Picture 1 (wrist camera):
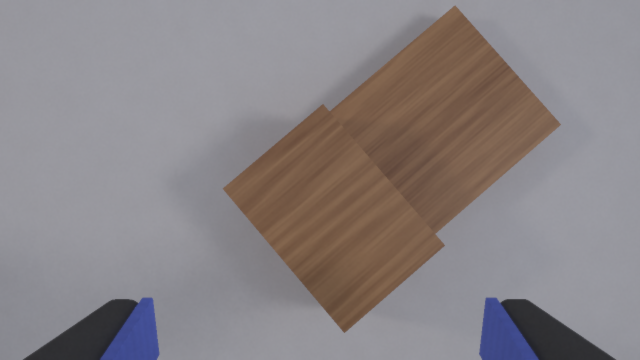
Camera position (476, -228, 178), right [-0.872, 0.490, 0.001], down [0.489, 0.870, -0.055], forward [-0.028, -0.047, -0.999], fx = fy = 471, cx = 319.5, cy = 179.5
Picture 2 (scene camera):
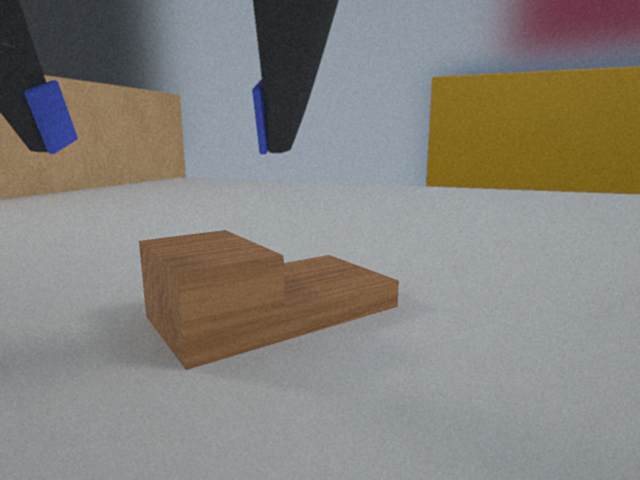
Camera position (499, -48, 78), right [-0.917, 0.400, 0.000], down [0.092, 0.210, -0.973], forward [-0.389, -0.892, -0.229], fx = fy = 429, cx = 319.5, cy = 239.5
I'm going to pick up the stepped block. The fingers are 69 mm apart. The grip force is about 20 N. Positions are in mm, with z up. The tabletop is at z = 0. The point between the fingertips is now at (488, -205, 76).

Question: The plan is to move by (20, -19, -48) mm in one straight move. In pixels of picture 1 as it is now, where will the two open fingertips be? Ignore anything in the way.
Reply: (123, 266) and (342, 266)

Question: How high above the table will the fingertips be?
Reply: 28 mm

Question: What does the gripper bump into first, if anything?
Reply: The stepped block
